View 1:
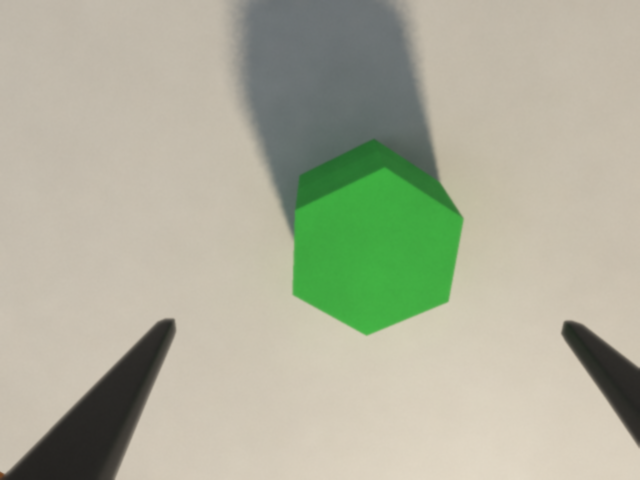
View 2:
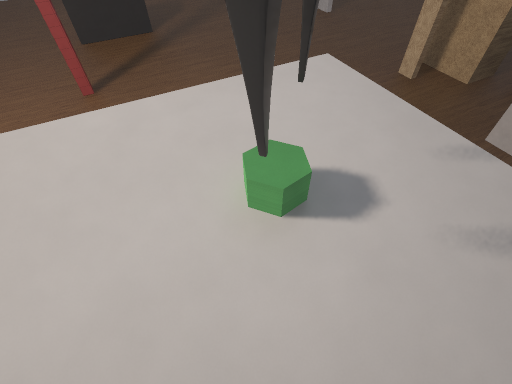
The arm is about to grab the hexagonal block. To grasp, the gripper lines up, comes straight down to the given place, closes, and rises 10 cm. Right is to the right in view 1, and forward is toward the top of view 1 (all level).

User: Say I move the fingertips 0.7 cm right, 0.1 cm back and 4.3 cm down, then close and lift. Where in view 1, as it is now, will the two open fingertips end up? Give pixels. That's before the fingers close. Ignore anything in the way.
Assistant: [242, 240] and [522, 242]

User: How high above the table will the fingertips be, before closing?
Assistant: 2.1 cm

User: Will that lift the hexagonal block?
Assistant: Yes.
